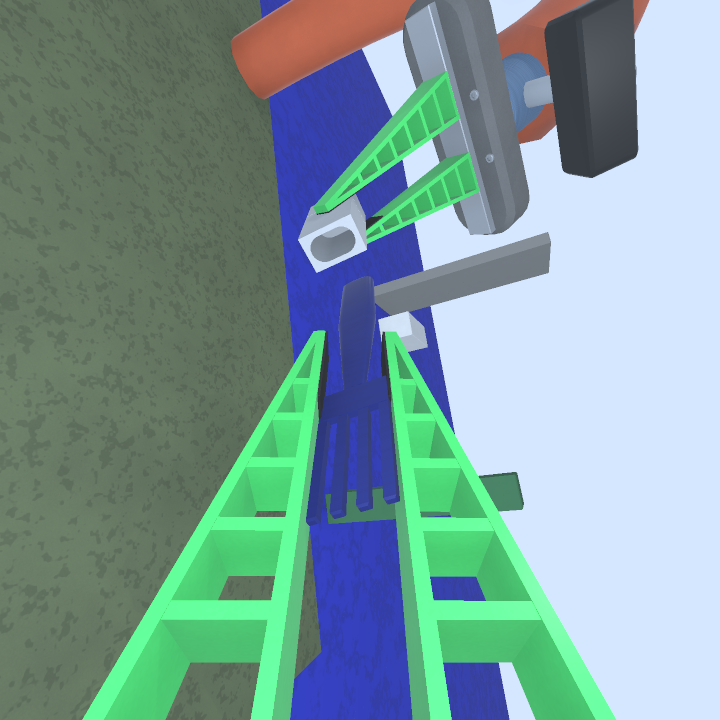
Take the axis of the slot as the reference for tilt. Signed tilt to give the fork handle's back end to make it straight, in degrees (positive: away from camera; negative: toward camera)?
+3°

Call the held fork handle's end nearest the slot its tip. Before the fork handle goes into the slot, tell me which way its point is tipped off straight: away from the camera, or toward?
Away

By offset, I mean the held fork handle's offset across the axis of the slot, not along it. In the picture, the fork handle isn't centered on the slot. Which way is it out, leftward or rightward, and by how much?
Rightward, 12.5 mm

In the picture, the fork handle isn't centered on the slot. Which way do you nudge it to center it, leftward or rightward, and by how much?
Leftward, 12.5 mm

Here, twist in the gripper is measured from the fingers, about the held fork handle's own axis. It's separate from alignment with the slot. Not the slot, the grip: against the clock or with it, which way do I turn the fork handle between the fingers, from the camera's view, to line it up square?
with

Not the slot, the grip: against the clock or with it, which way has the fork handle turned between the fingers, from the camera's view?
against

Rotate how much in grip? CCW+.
-24°

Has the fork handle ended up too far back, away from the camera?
Yes
